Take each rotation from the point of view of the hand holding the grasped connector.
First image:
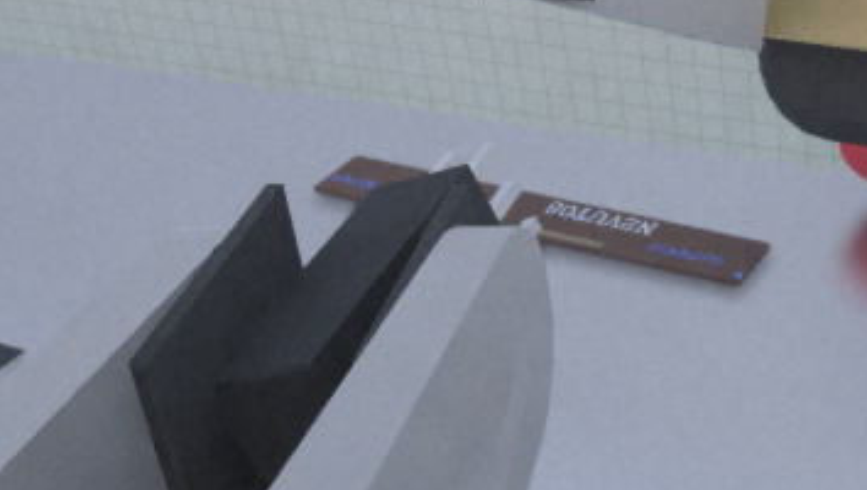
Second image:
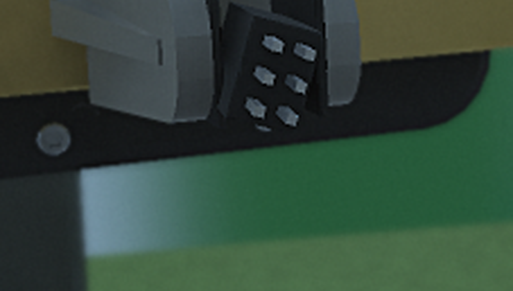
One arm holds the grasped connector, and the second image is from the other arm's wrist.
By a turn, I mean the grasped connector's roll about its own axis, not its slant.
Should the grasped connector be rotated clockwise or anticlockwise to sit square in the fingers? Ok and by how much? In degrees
18.9° clockwise
